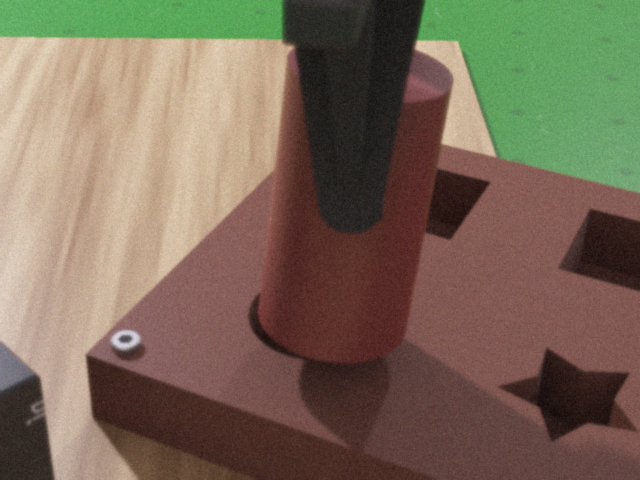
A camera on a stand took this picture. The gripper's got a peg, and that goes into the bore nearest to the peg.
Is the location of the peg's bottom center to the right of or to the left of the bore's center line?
Right
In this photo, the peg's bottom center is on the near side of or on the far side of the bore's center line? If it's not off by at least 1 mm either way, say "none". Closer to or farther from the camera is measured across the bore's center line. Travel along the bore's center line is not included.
Near side
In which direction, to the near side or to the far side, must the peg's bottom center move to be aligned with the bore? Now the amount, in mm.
Far side, 10.5 mm
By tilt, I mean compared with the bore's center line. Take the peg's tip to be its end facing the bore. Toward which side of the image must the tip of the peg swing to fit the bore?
Right
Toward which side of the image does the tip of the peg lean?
Left
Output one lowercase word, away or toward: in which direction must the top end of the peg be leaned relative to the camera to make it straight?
toward
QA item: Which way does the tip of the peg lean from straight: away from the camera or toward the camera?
The tip leans 4.0° toward the camera.
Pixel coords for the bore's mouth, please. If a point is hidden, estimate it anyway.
[319, 315]
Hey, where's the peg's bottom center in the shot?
[332, 318]
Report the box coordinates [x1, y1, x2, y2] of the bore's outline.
[248, 273, 390, 361]
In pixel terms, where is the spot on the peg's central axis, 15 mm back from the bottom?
[342, 249]
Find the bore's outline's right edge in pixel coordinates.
[390, 318]
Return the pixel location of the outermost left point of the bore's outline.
[248, 312]
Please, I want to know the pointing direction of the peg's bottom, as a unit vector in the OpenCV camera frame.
[-0.12, 0.86, 0.50]
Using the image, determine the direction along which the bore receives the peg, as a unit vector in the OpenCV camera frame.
[-0.03, 0.83, 0.56]
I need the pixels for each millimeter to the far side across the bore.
3.1
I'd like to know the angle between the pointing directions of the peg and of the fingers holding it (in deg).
7.3°
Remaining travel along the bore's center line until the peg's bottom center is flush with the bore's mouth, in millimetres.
7.6 mm
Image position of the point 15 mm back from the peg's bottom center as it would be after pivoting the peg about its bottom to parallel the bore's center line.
[335, 251]
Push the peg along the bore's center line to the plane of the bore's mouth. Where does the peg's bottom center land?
[331, 349]
